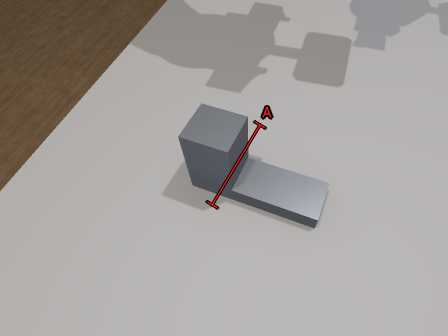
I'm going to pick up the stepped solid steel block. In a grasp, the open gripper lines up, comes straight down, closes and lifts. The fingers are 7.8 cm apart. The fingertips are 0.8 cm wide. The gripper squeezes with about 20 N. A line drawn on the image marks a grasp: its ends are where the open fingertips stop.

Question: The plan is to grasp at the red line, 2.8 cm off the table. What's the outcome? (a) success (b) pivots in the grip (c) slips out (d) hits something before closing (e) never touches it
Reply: a
